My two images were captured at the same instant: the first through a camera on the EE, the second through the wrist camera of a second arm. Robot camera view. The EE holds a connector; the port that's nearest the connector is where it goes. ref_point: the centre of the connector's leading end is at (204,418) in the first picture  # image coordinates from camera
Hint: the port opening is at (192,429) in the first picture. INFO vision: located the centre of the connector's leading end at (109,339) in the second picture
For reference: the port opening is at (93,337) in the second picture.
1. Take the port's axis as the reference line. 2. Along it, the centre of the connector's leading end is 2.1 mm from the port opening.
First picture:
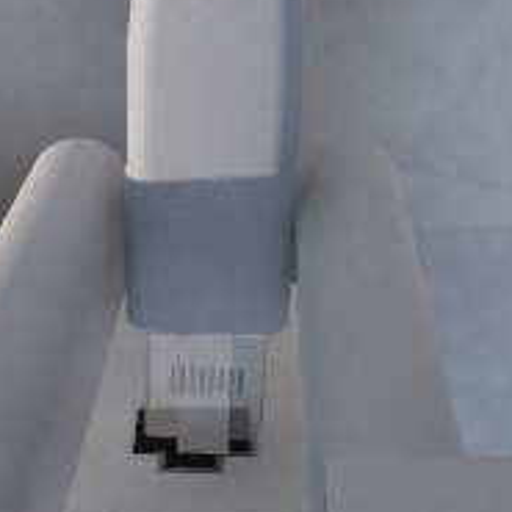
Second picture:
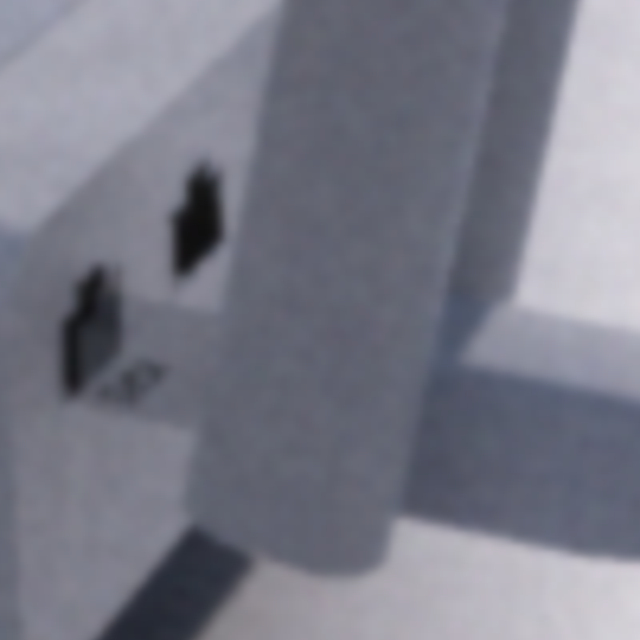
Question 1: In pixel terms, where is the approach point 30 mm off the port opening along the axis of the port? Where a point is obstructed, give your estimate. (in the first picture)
(179,181)
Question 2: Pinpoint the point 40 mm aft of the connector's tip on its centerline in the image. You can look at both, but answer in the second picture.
(572,434)
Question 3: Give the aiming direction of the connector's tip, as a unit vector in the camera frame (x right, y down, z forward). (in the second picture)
[-0.91, -0.09, 0.40]
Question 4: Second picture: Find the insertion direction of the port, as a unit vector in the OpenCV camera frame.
[-0.94, -0.04, 0.35]
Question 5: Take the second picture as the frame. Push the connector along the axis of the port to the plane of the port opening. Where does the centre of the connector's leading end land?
(86,336)
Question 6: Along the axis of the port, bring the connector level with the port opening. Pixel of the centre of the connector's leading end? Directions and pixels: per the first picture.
(205,434)
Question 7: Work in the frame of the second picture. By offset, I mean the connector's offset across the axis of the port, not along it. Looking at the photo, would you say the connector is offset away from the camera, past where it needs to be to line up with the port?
No
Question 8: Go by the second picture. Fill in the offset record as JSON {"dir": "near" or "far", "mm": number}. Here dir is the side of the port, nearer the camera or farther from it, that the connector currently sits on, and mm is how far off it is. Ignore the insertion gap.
{"dir": "near", "mm": 1}
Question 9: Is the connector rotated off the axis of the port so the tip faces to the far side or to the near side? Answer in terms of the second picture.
Far side
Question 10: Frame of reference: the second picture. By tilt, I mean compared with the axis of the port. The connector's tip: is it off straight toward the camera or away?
Away, by 2.5°.
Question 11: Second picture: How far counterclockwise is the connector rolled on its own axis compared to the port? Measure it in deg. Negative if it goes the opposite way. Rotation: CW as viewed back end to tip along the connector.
0.0
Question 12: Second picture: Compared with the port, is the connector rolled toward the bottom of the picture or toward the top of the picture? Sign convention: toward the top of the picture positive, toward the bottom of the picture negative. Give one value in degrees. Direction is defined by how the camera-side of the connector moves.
0.0
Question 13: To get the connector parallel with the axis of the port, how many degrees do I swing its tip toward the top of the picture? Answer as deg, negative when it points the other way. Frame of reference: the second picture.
-3.5
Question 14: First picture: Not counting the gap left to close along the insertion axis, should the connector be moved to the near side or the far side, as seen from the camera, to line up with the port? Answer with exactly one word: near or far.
far
